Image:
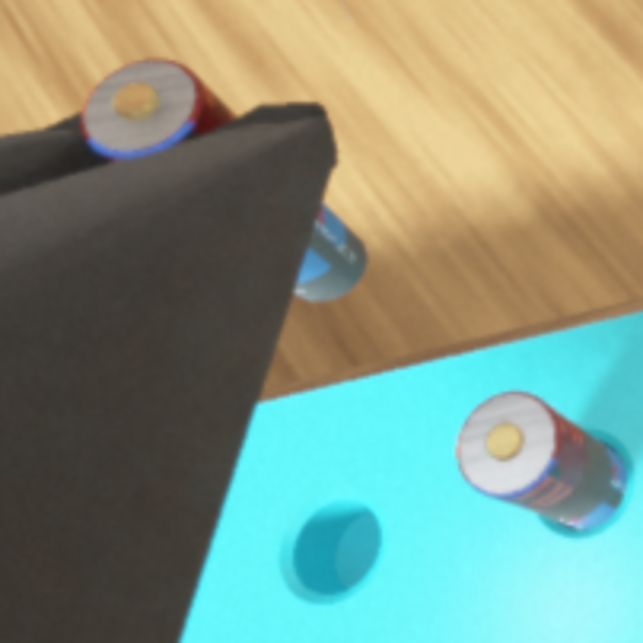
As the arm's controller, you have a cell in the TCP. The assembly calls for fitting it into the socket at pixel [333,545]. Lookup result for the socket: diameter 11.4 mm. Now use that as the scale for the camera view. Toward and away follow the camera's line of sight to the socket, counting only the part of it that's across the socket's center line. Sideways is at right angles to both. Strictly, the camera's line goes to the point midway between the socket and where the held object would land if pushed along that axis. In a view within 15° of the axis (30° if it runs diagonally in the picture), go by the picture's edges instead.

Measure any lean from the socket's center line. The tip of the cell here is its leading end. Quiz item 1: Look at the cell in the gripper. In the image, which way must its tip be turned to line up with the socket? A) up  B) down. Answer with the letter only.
A
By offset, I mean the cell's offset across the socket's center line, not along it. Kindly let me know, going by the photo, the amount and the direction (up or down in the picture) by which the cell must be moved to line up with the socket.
Down, 30.7 mm
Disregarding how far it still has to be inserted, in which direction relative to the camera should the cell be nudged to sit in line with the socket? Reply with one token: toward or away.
toward
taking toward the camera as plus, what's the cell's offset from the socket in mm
-16.0 mm
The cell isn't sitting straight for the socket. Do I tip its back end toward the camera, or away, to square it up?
Away
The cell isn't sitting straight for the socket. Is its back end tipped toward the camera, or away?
Toward
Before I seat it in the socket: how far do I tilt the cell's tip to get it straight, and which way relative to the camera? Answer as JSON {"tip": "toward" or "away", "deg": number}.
{"tip": "toward", "deg": 4.8}
